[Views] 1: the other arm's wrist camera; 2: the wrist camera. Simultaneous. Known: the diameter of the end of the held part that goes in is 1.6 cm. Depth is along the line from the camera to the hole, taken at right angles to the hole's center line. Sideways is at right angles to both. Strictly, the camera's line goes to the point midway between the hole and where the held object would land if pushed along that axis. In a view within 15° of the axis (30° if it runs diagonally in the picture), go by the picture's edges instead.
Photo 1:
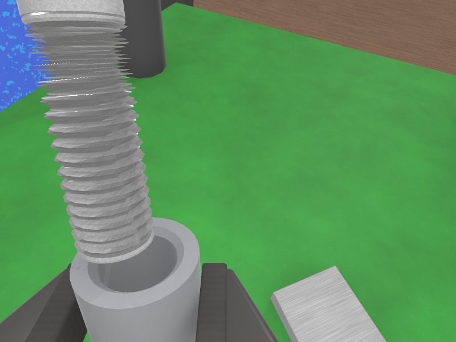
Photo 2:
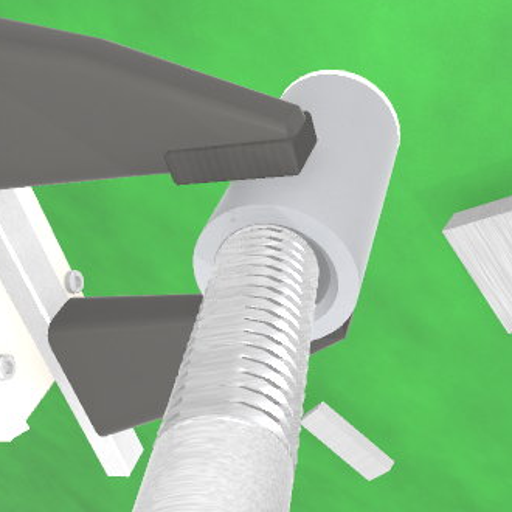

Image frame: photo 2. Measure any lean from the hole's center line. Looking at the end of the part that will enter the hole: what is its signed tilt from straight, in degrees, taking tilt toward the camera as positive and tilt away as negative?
-6°
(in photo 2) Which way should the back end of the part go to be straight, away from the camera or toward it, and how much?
Away from the camera, 6 degrees.
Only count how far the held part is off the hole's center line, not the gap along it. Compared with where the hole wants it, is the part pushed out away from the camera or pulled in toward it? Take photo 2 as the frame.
Pulled in
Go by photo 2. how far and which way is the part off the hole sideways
1.7 mm left
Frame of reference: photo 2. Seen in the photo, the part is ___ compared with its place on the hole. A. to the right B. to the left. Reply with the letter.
B
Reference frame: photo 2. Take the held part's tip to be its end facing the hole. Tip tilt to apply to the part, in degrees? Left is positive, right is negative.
-6°
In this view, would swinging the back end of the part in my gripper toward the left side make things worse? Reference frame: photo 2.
No
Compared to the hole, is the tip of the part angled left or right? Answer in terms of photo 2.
Left.
